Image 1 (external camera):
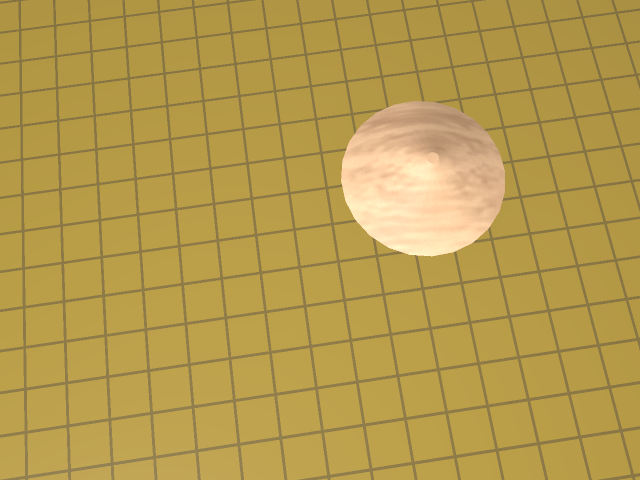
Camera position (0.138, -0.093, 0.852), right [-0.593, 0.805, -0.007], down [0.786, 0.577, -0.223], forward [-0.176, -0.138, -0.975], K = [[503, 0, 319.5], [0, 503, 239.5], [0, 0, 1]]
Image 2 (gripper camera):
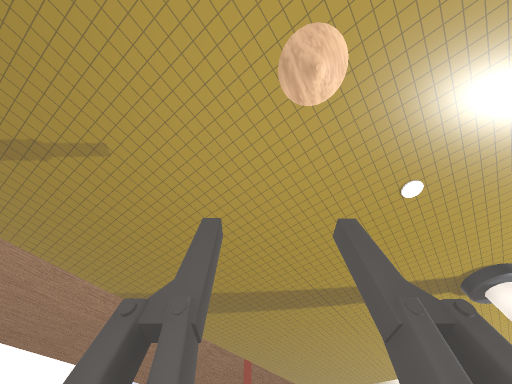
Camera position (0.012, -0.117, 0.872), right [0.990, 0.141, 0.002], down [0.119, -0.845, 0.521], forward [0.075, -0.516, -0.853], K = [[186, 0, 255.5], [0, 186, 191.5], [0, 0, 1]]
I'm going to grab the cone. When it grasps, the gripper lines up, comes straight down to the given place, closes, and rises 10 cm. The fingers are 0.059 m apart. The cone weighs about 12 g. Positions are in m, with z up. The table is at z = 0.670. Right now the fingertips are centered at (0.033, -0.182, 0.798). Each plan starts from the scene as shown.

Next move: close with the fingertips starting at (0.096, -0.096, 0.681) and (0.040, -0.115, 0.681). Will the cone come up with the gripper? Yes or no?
No

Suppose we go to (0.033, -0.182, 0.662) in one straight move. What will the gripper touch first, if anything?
The table

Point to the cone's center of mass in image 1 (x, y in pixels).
(425, 171)
